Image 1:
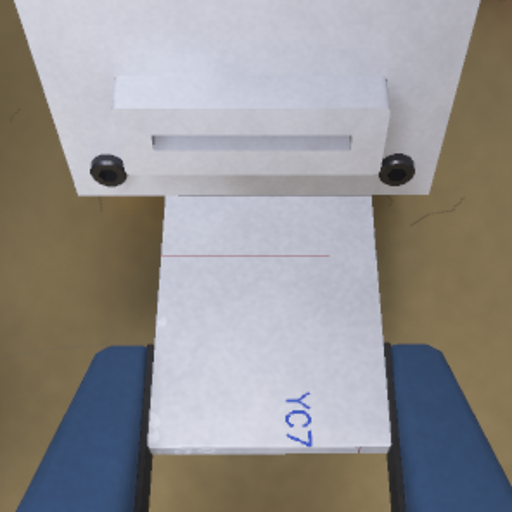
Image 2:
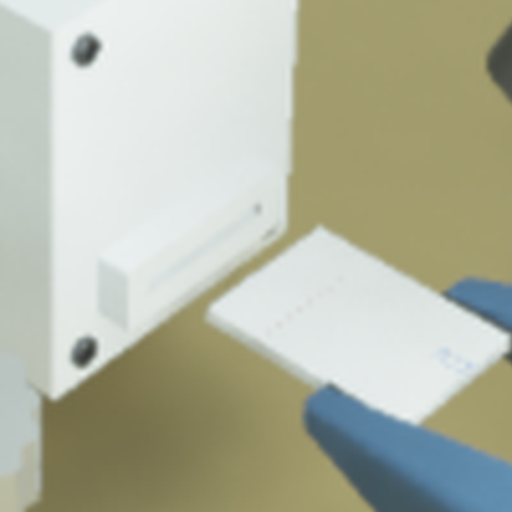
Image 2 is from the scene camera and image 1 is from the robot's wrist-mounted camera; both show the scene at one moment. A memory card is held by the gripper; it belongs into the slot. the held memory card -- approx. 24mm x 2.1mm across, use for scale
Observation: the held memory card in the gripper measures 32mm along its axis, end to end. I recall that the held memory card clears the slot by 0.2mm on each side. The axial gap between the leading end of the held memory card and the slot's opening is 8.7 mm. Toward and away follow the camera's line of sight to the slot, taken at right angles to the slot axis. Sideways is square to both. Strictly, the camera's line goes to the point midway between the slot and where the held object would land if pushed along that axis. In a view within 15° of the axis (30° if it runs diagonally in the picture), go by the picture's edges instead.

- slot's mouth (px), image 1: [252, 143]
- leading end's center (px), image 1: [268, 200]
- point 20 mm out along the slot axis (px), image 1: [251, 276]
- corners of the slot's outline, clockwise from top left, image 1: [150, 135], [352, 135], [350, 150], [153, 151]
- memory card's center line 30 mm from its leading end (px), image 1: [269, 432]
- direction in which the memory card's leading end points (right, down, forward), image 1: [-0.01, -0.90, 0.44]
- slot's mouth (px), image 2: [205, 248]
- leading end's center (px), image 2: [263, 272]
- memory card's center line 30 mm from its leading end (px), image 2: [442, 380]
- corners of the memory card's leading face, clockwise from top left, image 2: [207, 308], [319, 227], [318, 238], [206, 319]
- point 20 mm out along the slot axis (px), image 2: [319, 315]
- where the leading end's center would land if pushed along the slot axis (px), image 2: [214, 243]
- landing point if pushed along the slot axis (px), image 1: [268, 145]

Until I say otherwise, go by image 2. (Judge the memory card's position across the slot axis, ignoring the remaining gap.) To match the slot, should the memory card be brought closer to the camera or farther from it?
Closer

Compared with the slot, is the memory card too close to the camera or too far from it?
Too far

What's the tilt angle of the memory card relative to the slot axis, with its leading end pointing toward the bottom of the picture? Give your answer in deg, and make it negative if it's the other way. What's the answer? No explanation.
0

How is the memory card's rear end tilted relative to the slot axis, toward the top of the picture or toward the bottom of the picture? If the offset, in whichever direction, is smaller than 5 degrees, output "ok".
ok

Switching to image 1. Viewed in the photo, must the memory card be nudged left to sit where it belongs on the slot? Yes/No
Yes

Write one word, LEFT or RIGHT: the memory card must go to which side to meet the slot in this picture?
LEFT
